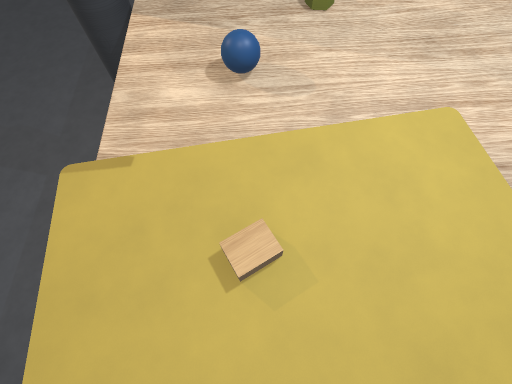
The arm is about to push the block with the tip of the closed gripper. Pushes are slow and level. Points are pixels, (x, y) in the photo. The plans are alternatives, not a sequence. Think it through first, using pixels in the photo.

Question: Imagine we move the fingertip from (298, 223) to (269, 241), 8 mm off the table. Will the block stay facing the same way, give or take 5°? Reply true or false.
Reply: Center of mass: (251, 249)
Looking along the push, its line passes 2 mm left of the center of mass.
That leaves almost no lever to turn it.
Answer: true

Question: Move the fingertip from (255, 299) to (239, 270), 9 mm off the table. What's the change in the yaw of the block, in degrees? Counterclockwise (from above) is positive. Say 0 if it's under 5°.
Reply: Center of mass: (251, 249)
Looking along the push, its line passes 18 mm left of the center of mass.
Pushing on the left turns it clockwise.
Answer: -25

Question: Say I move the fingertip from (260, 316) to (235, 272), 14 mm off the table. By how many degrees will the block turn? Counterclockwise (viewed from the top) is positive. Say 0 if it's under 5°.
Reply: Center of mass: (251, 249)
Looking along the push, its line passes 21 mm left of the center of mass.
Pushing on the left turns it clockwise.
Answer: -17

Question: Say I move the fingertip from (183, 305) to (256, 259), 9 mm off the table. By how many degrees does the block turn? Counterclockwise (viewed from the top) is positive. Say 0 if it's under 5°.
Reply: Center of mass: (251, 249)
Looking along the push, its line passes 9 mm right of the center of mass.
Pushing on the right turns it counterclockwise.
Answer: 27

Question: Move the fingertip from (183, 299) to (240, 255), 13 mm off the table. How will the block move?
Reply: Center of mass: (251, 249)
The line of the push goes through the center of mass.
That leaves almost no lever to turn it.
Answer: It slides along with almost no turn.
